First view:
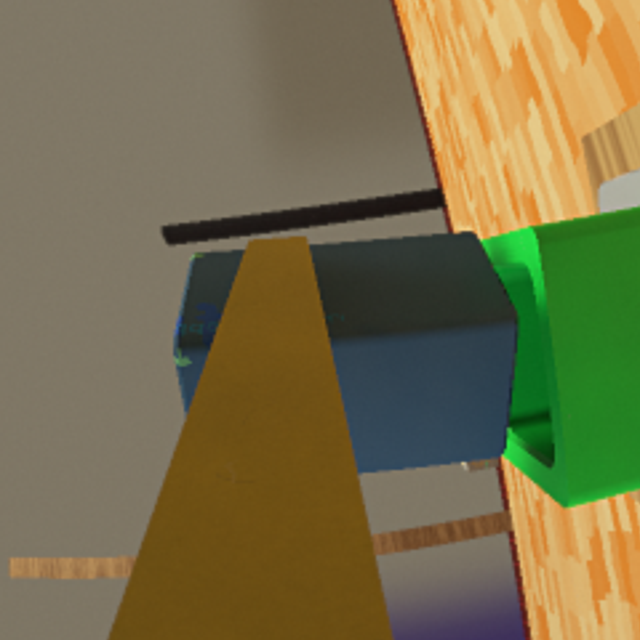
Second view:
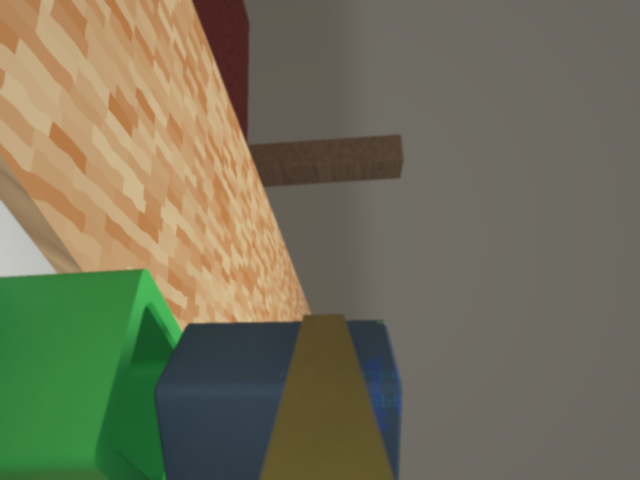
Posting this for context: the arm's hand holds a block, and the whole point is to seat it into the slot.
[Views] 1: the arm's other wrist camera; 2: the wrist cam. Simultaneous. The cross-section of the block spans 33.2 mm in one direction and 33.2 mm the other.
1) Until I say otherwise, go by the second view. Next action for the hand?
Tilt the block's back end 3.2° nearer to the camera, pivoting on its tip. Roll it 30.7° anticlockwise, as seen from its back end. Shift the block 2.7 mm toward the top of the picture and 3.8 mm nearer to the camera. Then push it straight in.
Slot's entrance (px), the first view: (516, 359)
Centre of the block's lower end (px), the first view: (491, 341)
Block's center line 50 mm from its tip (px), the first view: (225, 364)
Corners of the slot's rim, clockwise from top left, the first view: (482, 271), (529, 266), (554, 467), (504, 430)
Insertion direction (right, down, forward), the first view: [0.99, -0.14, -0.01]
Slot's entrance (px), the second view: (156, 396)
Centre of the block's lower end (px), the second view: (178, 405)
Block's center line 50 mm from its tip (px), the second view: (369, 402)
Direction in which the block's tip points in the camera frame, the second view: [-1.00, 0.02, 0.00]
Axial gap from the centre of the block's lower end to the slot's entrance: 4.6 mm
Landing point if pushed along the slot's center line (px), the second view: (161, 406)
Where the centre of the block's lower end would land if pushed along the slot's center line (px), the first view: (514, 336)
